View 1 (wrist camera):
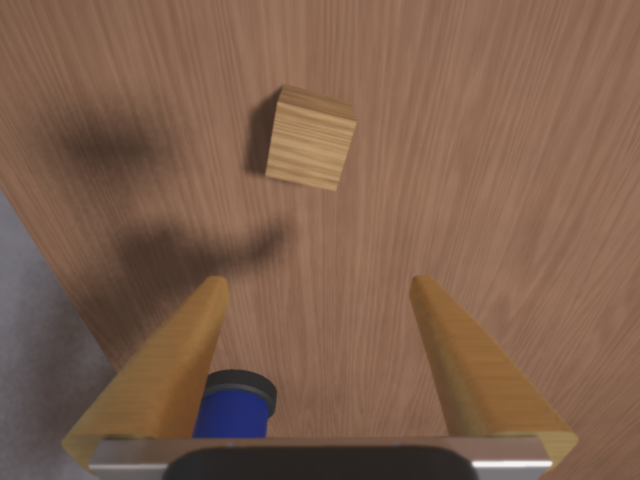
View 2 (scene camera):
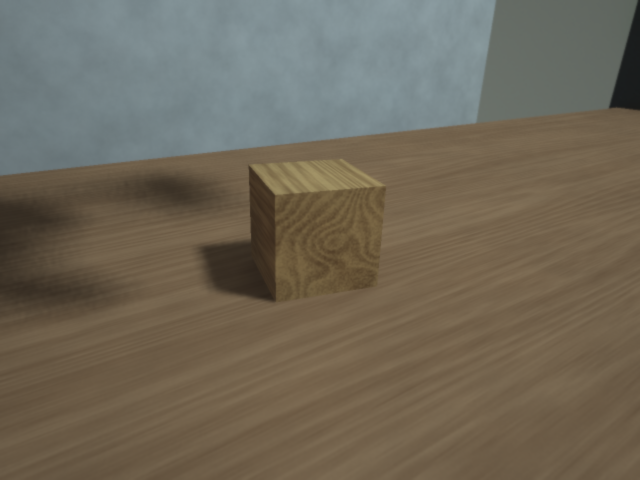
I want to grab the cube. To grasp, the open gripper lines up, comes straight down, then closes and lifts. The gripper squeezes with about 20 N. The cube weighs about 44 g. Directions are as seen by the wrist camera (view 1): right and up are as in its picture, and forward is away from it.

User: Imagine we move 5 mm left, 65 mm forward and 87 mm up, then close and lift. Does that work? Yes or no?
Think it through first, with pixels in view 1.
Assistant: Open fingertips: [249, 119] and [371, 118]
Their height above the table: 22 mm
Way in: clear.
The fingers overlap it by 19 mm from their tips.
Width at the pads: 44 mm
Once gripped, the pads press on it about 5° from head-on.
Weight: about 44 g
Center of mass: [309, 137], 12 mm horizontally from the middle of where it's gripped
The pads can hold that.
Answer: Yes

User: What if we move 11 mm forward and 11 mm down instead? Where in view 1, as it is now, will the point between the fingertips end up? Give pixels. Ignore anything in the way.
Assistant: [319, 311]

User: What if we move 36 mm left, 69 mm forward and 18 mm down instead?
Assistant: [257, 301]

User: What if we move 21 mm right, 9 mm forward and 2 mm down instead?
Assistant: [371, 289]

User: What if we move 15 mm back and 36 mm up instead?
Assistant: [319, 188]

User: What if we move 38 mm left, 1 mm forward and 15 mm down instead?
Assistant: [221, 325]

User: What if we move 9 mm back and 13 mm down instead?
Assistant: [319, 326]

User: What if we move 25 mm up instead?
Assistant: [319, 221]

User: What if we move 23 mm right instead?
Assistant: [378, 286]
